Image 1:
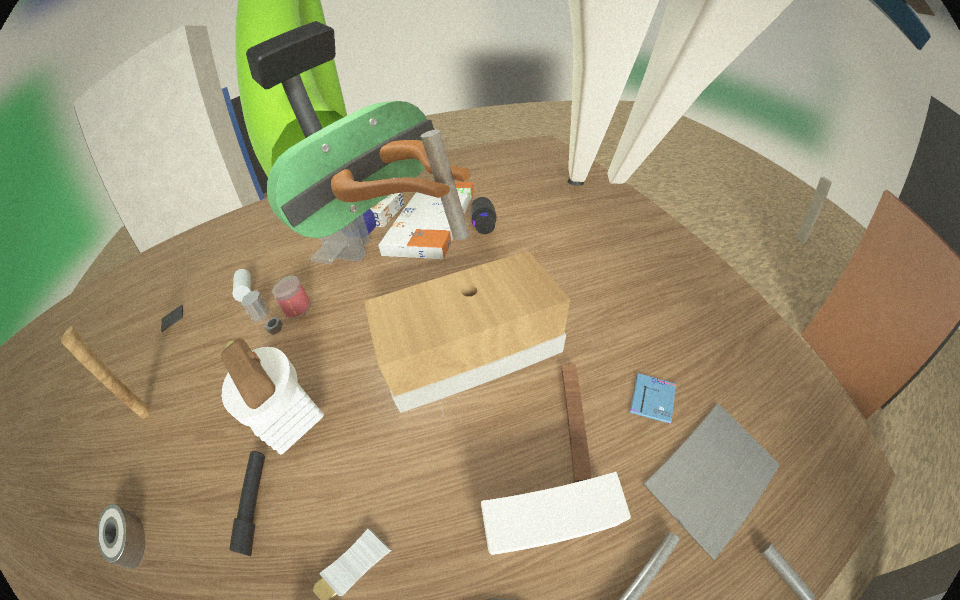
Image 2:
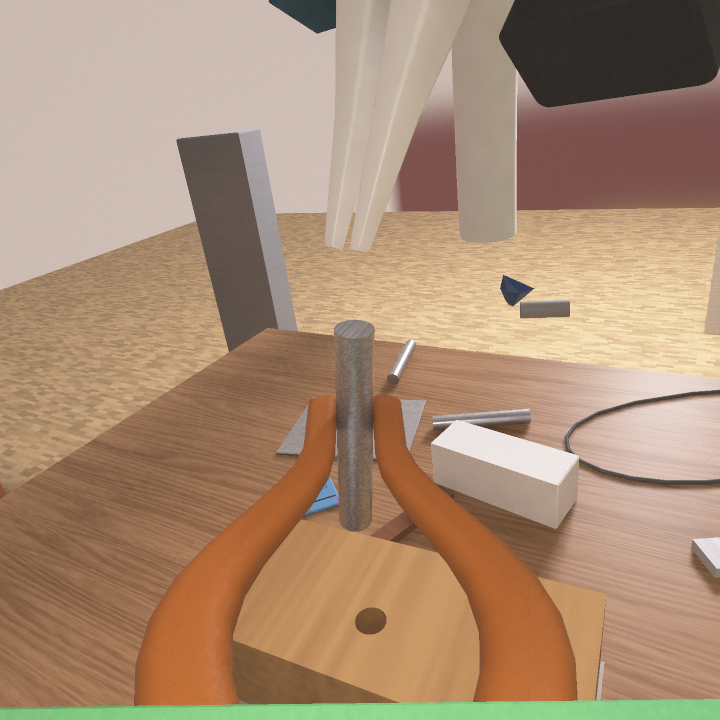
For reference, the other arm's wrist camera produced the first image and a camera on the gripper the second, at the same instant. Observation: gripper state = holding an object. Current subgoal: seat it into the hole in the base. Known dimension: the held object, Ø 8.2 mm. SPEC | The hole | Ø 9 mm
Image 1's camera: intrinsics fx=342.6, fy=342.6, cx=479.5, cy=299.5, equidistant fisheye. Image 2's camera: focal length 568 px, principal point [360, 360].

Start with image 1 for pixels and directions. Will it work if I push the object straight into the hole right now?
Not yet. Swing the object's tail end 8.6° to the right, pivoting on its leading end. Shift the object 1 mm to the right. Then guide it straight in.
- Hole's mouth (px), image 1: [469, 291]
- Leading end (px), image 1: [461, 235]
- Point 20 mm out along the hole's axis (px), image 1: [466, 263]
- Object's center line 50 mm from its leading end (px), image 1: [432, 141]
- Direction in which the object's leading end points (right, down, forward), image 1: [0.21, 0.67, 0.71]
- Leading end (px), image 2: [355, 519]
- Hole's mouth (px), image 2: [370, 620]
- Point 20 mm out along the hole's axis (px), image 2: [361, 568]
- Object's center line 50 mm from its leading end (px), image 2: [354, 344]
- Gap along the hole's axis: 38 mm
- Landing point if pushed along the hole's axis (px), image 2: [372, 623]
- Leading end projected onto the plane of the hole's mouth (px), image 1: [467, 290]
